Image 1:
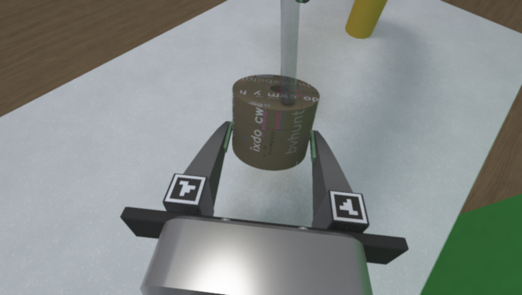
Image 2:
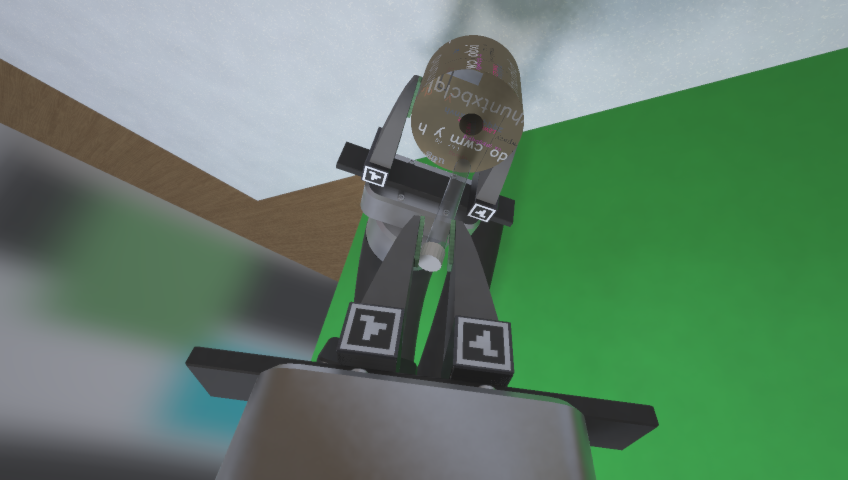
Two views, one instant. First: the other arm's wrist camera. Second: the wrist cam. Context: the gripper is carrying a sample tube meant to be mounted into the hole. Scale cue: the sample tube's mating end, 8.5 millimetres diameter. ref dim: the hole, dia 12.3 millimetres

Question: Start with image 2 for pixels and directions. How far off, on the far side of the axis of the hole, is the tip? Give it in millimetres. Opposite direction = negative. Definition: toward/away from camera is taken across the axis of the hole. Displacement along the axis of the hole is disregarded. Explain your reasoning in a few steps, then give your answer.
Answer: Image 2: tip at [463, 165], hole at [471, 124]
Image 1: tip at [287, 100], hole at [279, 88]
Let g be the gap along the axis, d the offset away from image 2's camera, and s the offset to the right in image 2
s ≈ -1.8 mm
In image 2 it looks 21.0 mm out along the axis: 0.48 g + 0.88 d + 0.01 s = 21.0
In image 1 it looks -5.8 mm out along the axis: 0.93 g - 0.35 d + 0.12 s = -5.8
Solving: g = 2.5 mm, d = 22.5 mm
Answer: 22.5
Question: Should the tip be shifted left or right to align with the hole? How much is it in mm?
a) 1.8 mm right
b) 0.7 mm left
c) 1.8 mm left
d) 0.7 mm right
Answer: a
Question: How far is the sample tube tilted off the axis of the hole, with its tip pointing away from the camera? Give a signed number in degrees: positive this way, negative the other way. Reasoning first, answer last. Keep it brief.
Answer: Tip at [463, 165]
50 mm back along its center line: [441, 228]
If it were straight, that would be at [456, 229]
The difference has a component of 1.4 px away from the camera
At about 1.6 px/mm, that's 1.4 / 1.6 = 0.9 mm
Its back end leans asin(0.9 / 50) = 1° that way, so its tip points toward the camera
Answer: -1
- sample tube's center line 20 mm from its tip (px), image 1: [288, 65]
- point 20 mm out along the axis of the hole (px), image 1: [283, 57]
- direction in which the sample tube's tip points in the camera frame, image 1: [0.05, 0.77, 0.63]
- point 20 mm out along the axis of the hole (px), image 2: [469, 146]
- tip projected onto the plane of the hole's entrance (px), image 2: [463, 162]
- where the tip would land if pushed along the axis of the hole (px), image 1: [287, 104]
